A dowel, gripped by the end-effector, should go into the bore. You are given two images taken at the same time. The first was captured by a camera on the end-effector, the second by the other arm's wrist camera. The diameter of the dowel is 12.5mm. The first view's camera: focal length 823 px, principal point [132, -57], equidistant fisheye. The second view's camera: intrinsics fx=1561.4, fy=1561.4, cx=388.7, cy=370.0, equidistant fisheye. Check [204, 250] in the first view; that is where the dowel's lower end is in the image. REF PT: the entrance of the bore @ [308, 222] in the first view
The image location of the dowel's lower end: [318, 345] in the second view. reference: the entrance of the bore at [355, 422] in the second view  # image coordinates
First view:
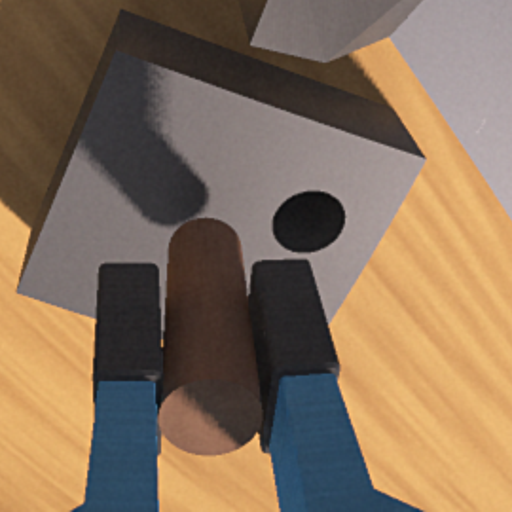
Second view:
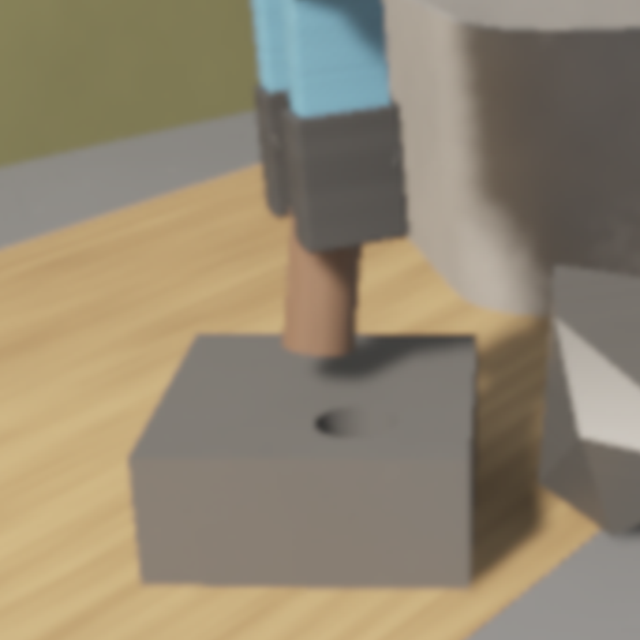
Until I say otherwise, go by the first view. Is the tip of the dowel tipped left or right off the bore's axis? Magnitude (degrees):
1° right
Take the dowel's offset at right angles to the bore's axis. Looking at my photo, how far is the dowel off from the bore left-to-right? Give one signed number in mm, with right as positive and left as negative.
-19 mm
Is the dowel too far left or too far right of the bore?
left
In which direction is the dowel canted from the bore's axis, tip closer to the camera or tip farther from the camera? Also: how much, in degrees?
7° farther
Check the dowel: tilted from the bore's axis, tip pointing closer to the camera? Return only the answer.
no
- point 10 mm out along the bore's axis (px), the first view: [318, 253]
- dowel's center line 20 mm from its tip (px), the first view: [207, 309]
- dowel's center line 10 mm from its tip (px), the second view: [322, 288]
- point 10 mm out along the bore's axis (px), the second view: [353, 364]
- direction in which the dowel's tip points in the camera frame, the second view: [-0.08, 0.96, 0.28]
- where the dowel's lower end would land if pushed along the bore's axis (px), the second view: [320, 383]
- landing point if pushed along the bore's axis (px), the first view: [202, 228]
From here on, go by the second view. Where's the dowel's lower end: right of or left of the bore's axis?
left
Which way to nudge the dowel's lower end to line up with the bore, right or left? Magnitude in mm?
6 mm right
